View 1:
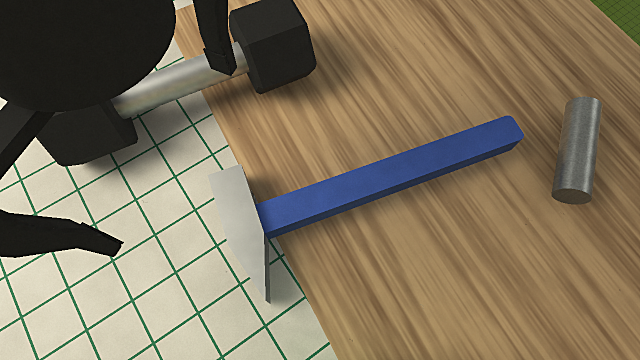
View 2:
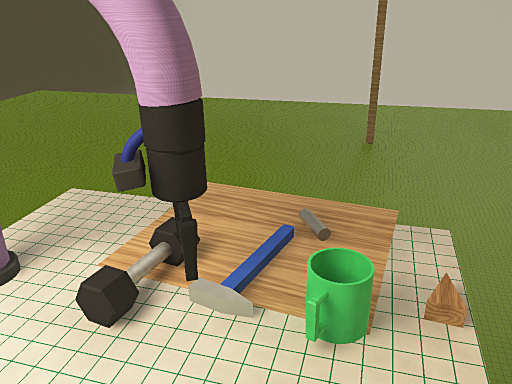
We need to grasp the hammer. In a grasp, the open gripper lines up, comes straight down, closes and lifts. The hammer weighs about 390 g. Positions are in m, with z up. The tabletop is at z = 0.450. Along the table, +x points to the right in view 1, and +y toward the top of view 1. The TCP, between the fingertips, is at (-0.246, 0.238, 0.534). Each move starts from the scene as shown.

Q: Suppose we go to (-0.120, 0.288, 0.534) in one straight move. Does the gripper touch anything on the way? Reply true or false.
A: false

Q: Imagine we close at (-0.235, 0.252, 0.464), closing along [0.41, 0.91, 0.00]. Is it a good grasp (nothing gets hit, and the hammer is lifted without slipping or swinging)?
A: No

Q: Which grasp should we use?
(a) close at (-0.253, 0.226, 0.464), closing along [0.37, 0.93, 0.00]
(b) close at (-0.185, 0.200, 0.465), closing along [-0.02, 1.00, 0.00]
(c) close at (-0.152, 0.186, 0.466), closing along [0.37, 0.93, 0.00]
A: (b)
